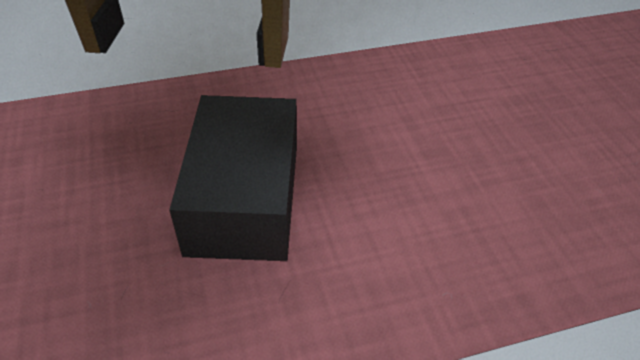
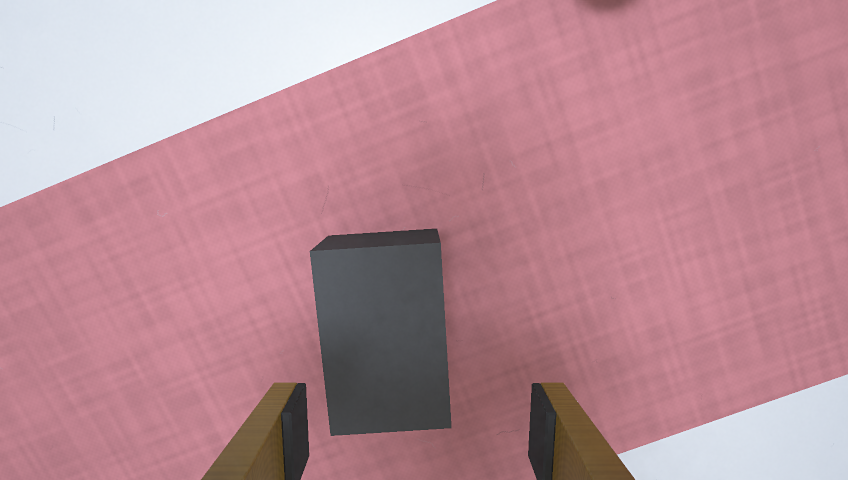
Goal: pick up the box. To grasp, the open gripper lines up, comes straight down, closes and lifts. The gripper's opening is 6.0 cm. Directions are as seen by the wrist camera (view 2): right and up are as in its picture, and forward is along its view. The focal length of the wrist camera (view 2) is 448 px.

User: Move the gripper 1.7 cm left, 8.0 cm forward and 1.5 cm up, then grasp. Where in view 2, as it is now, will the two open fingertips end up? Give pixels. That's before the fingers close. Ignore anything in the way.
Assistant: (316, 315) and (450, 315)

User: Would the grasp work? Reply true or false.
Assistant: true

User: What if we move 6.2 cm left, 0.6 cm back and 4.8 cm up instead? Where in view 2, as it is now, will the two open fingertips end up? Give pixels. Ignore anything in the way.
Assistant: (60, 240) and (294, 241)

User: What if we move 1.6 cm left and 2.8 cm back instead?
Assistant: (197, 474) and (486, 473)

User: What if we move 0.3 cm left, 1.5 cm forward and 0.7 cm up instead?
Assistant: (310, 377) and (508, 377)

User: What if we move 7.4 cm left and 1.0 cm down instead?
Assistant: (33, 458) and (256, 457)

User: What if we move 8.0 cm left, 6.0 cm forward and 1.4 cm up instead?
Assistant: (149, 324) and (298, 325)

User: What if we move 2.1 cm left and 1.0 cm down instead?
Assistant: (232, 456) and (453, 455)
